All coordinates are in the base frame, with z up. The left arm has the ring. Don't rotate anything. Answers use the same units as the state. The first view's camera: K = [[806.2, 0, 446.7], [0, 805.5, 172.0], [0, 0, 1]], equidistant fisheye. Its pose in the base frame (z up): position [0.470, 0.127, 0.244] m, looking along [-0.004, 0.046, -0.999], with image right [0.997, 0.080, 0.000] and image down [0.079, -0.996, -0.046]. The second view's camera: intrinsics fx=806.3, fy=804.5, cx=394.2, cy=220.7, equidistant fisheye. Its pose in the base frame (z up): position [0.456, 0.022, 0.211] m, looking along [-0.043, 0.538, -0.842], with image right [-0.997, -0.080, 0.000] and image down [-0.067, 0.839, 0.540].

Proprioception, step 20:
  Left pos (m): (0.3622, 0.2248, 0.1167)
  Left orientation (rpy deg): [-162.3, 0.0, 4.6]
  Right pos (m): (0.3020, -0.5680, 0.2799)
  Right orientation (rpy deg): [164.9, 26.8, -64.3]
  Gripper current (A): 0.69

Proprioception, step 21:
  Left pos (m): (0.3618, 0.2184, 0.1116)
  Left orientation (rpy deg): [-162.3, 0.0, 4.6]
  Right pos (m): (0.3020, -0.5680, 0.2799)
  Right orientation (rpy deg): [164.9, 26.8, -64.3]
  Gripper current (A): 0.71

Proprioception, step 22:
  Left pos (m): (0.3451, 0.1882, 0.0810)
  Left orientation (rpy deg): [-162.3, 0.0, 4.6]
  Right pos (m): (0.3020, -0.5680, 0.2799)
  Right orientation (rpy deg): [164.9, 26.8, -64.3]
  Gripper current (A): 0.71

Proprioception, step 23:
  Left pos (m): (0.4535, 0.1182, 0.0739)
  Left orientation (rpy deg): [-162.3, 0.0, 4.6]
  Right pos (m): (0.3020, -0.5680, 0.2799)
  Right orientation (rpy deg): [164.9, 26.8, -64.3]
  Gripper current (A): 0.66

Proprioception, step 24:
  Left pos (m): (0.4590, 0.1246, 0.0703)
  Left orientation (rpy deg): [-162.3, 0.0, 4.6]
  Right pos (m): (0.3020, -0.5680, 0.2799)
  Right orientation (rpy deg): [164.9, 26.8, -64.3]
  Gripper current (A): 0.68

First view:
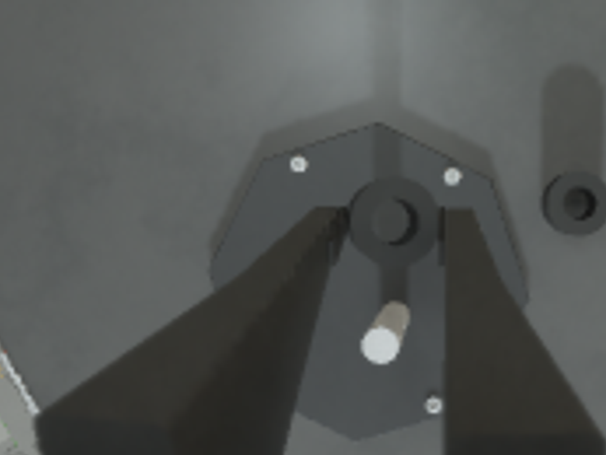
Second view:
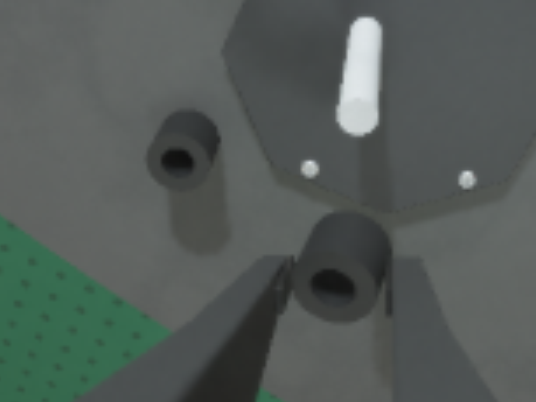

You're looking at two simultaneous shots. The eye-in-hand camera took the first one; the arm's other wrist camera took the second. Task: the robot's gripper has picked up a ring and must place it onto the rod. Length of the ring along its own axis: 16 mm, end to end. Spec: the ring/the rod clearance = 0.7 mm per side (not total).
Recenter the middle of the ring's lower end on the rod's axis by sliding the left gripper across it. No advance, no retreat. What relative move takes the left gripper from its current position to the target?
(0.0003, -0.0294, 0.0000)

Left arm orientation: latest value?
[-162.3, 0.0, 4.6]
